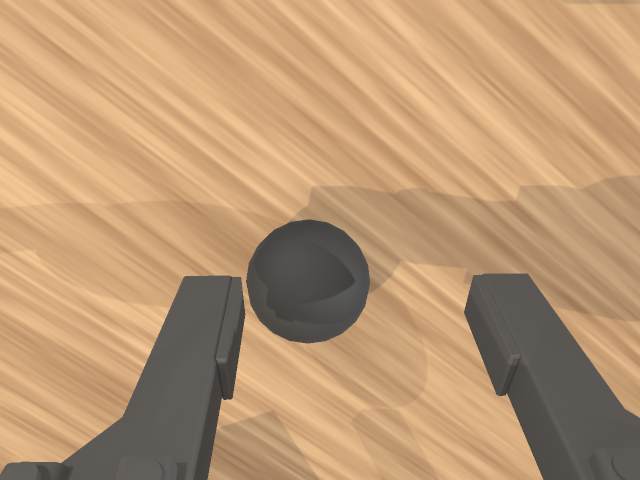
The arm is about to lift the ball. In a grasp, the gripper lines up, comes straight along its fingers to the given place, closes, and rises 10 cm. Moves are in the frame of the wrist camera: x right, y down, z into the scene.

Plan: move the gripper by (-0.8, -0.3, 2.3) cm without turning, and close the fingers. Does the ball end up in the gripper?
Yes.

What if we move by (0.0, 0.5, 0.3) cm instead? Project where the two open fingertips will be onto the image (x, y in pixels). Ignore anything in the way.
(246, 318) and (462, 316)

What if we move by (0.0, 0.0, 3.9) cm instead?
(266, 279) and (427, 278)

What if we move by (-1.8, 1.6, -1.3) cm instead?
(132, 391) and (391, 387)

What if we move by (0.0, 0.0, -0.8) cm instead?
(237, 300) and (480, 298)

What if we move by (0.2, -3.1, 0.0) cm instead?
(251, 145) and (476, 145)
